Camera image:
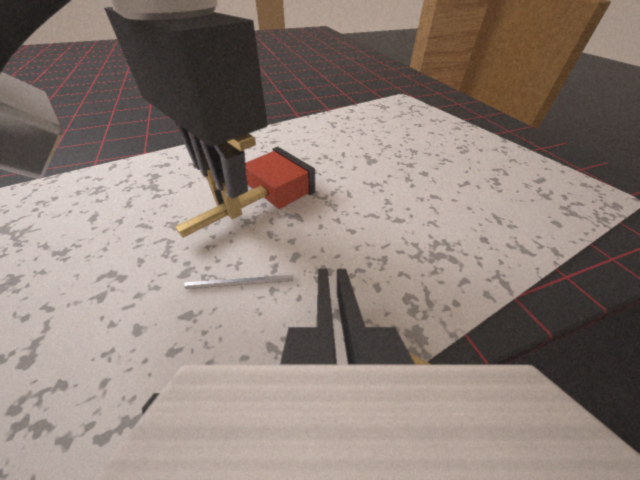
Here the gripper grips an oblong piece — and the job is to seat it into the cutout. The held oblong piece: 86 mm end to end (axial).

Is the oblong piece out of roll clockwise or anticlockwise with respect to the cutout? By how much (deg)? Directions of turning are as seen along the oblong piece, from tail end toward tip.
Unclear from this view: probably between 15° clockwise and 17° anticlockwise. A closer look or another angle would help.
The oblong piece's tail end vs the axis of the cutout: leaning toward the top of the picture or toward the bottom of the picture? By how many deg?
0°
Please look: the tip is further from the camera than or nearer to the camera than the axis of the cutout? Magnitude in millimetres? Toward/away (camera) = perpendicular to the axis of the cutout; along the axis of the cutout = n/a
Can't tell exactly from this view: probably between 6.0 mm nearer and 5.0 mm further. I'd look again from closer, or from another side.
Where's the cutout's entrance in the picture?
[265, 190]
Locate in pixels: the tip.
[263, 190]
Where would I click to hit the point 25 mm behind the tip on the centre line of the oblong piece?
[241, 201]
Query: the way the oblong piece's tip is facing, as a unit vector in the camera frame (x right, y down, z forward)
[0.73, -0.49, 0.48]
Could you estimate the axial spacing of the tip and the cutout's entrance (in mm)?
1.6
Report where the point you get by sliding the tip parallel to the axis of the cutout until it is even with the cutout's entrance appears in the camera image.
[265, 189]
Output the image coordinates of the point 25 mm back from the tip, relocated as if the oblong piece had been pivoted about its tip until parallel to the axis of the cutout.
[241, 201]
